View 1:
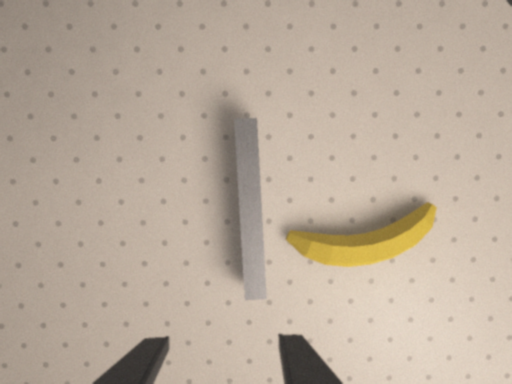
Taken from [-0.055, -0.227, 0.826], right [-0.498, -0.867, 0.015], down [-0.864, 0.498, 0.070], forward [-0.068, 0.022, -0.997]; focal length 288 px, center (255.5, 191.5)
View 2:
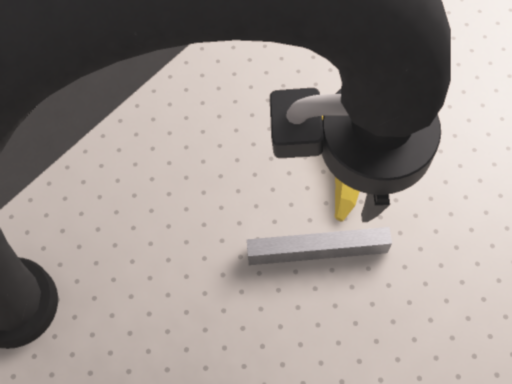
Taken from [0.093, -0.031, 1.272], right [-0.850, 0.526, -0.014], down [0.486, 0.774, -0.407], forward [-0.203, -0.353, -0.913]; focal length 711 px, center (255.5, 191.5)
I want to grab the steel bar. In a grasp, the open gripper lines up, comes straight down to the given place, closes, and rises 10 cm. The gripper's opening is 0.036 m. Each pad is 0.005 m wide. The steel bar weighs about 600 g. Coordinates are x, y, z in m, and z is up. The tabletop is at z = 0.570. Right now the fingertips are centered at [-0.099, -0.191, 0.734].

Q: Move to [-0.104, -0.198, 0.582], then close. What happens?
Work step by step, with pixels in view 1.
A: Open fingertips: [230, 238] and [272, 237]
Their height above the table: 0.012 m
Way in: clear.
The fingers overlap it by 0.017 m from their tips.
Width at the pads: 0.017 m
Once gripped, the pads press on it head-on.
Weight: about 600 g
Center of mass: [250, 208], 0.026 m horizontally from the middle of where it's gripped
The pads can hold that.
Answer: It's held firmly, and lifts cleanly.

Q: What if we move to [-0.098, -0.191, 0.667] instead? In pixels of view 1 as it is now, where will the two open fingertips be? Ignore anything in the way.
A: [202, 270] and [266, 269]
